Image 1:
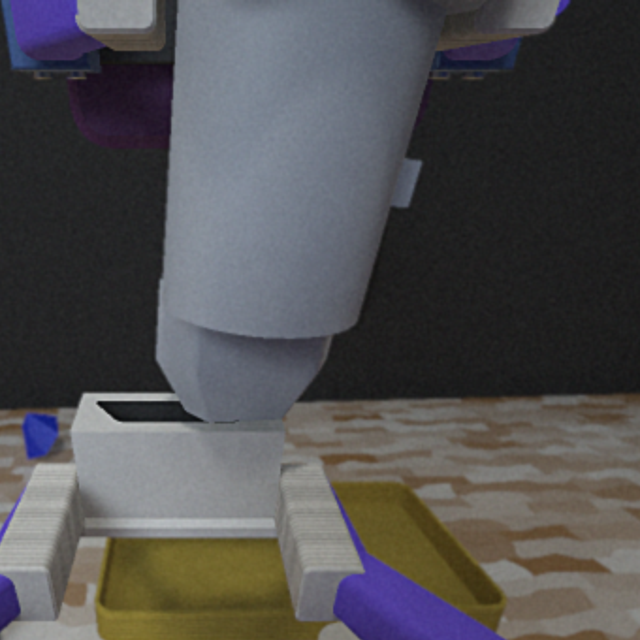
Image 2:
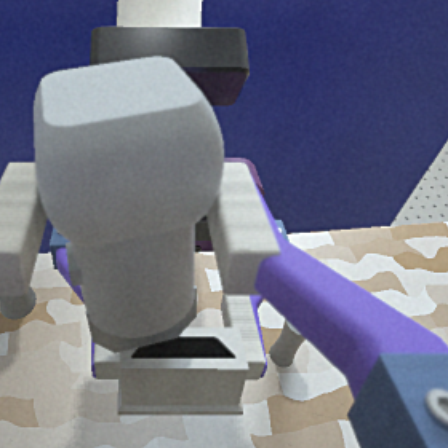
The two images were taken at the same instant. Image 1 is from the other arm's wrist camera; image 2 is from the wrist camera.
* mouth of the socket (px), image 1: [178, 411]
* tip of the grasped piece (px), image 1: [242, 413]
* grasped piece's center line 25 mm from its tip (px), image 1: [263, 288]
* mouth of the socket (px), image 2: [182, 347]
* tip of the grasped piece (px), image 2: [145, 338]
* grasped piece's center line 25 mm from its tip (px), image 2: [139, 290]
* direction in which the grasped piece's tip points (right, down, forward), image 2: [0.08, 0.83, 0.55]
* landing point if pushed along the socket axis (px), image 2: [144, 340]
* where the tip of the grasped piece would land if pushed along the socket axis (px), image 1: [241, 418]
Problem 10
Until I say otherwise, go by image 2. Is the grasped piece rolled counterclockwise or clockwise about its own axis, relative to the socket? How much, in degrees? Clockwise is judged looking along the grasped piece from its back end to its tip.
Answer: 12° counterclockwise
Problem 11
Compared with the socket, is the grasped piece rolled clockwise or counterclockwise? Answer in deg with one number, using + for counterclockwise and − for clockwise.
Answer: 12
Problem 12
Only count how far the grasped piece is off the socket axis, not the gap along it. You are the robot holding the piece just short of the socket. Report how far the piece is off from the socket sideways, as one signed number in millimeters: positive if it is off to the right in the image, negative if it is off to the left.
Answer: -13 mm
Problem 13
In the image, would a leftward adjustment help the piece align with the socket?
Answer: No
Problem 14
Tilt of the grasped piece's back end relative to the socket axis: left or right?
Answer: left
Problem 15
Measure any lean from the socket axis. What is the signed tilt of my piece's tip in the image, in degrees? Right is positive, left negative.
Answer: 5°
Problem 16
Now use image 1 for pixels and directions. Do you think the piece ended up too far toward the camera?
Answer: Yes
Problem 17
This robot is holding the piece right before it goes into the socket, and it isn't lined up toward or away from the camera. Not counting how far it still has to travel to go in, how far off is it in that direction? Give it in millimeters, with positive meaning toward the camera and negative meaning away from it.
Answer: +2 mm
